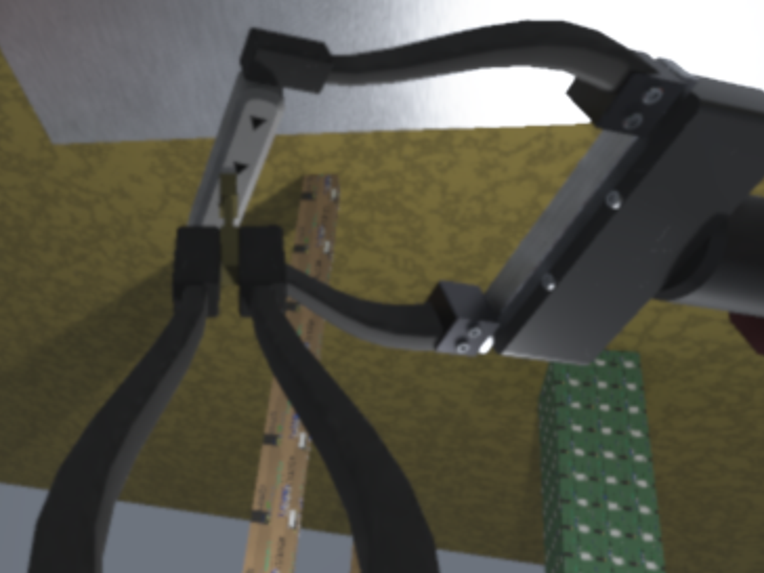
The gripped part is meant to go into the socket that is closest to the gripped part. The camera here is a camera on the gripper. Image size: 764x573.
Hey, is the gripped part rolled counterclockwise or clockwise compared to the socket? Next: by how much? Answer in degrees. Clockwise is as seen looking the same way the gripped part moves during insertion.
Hard to tell from this view: probably between 1 degree counterclockwise and 45 degrees counterclockwise. I'd look again from closer, or from another side.
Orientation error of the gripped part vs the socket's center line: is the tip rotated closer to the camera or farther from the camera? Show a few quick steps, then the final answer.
If it were straight, the gripped part would be seen about 32° from end-on
It's seen about 34° from end-on
Its back end leans 34 - 32 = 2° farther from the camera, so its tip points closer to the camera
Answer: Closer
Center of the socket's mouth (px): (239, 167)
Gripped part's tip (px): (228, 169)
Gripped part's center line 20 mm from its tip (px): (228, 213)
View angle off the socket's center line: 32 degrees
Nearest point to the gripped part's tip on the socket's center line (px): (240, 170)
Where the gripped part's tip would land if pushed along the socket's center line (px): (228, 167)
